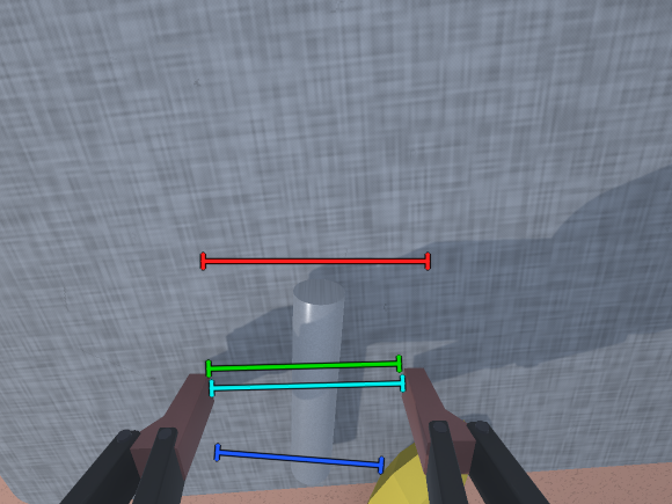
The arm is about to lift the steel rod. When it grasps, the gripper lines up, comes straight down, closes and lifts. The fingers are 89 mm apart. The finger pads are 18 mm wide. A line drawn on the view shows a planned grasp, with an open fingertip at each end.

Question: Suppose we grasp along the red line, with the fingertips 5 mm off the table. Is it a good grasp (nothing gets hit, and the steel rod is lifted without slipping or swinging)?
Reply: No
